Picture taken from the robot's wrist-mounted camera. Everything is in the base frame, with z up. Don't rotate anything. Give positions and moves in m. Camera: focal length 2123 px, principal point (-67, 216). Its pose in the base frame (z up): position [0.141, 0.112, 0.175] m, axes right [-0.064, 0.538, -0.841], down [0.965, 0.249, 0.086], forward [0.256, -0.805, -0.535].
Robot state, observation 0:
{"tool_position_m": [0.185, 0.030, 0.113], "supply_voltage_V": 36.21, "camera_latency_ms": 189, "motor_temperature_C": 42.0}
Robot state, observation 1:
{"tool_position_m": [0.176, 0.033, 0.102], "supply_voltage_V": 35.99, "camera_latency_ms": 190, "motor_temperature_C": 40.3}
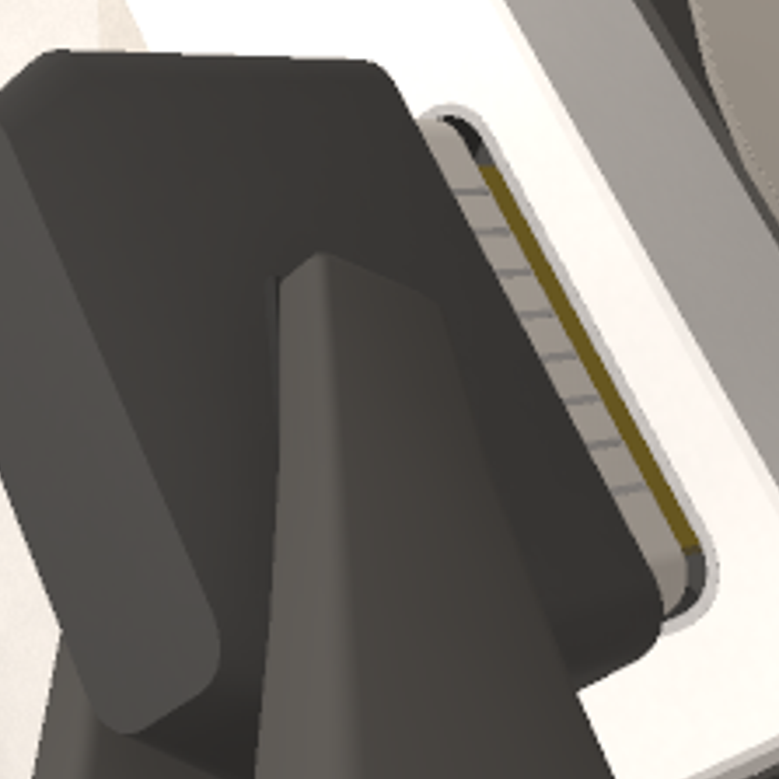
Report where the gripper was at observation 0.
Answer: [0.185, 0.030, 0.113]
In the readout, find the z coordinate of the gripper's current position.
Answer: 0.102 m
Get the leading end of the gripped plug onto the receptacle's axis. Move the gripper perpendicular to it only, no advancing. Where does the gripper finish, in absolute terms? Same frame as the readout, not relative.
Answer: [0.176, 0.033, 0.102]
